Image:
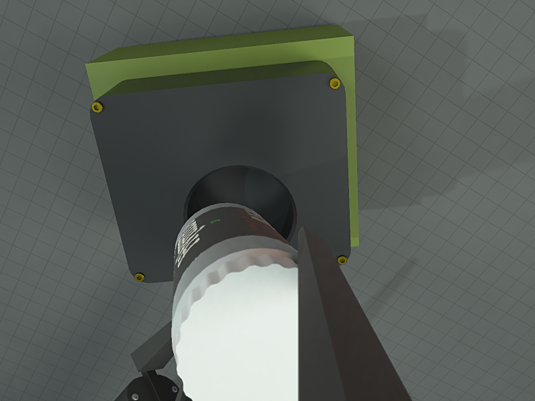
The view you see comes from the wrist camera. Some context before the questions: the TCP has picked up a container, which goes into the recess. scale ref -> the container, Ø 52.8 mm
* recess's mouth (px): (240, 218)
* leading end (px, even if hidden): (225, 252)
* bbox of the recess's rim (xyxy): [186, 168, 293, 263]
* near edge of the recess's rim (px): (247, 169)
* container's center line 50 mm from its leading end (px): (236, 278)
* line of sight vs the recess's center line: 27.0 deg
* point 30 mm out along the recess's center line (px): (237, 244)
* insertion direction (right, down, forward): [0.00, -0.42, 0.91]
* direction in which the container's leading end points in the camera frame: [-0.18, -0.12, 0.98]
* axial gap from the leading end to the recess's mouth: 29.9 mm
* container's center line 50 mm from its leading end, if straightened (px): (216, 311)
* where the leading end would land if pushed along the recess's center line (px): (229, 225)
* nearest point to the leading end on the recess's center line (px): (237, 244)

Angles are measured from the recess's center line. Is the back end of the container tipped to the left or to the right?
right

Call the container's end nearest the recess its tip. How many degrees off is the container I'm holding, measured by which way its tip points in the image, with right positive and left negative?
-7.6°

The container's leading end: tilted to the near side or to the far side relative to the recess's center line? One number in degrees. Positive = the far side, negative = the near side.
18.8

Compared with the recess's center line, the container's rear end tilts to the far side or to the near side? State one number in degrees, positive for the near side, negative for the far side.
18.8

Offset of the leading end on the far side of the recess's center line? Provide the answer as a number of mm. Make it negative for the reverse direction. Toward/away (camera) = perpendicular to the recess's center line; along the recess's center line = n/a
5.6

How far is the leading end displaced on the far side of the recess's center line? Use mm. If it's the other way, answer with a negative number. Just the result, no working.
5.6
